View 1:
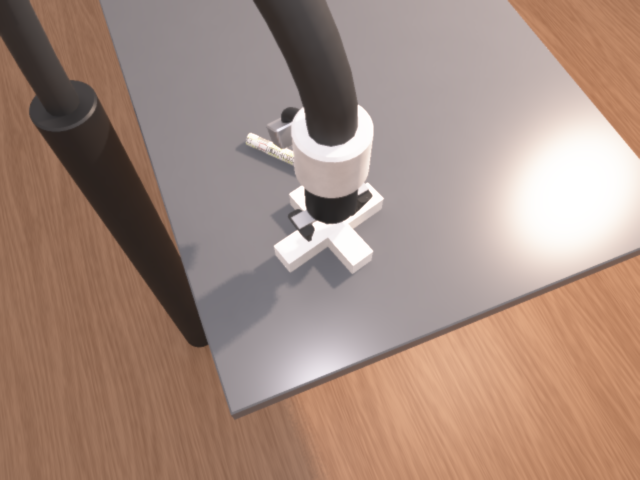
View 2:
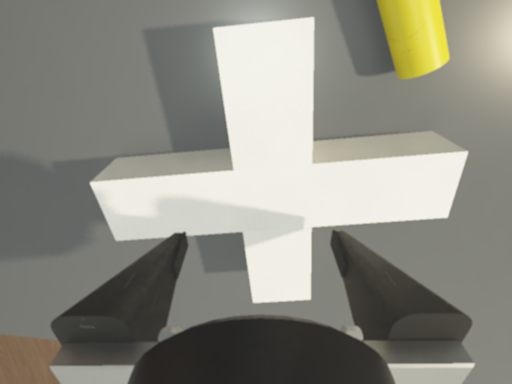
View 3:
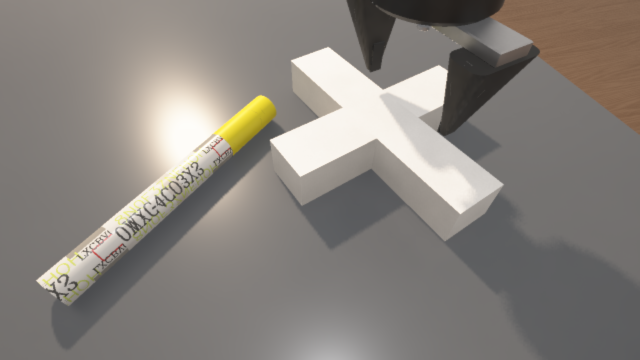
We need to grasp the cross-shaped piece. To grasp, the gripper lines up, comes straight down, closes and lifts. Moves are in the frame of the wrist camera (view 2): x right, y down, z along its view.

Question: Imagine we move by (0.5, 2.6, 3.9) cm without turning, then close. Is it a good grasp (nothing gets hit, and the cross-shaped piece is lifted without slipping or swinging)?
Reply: Yes.
